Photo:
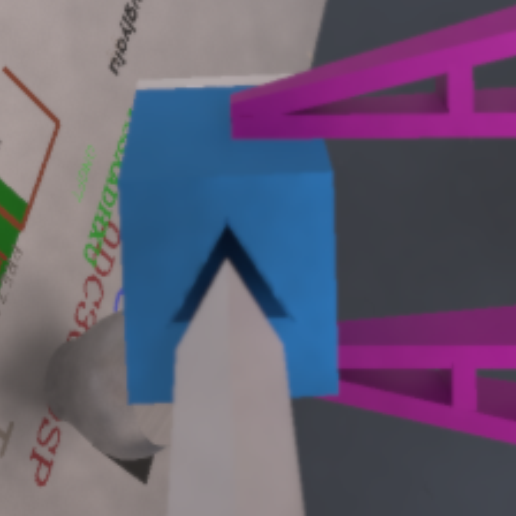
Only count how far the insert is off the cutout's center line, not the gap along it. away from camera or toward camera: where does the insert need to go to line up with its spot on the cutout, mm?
away from camera, 4 mm
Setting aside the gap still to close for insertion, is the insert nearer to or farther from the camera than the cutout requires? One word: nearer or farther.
nearer
